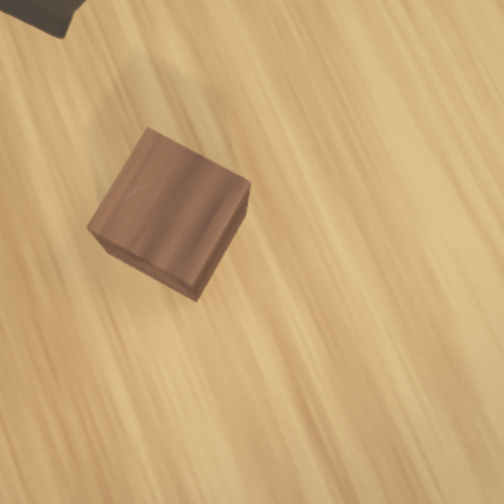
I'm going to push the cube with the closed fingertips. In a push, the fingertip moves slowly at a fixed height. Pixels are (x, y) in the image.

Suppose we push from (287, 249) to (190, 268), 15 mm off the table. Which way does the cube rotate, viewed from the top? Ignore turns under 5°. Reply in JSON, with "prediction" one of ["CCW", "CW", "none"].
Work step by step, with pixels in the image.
In the image, it goes mostly left.
The center of mass is at (173, 220).
The push's line passes below the center of mass.
Pushing left, below the center of mass, turns it clockwise.
Answer: {"prediction": "CW"}
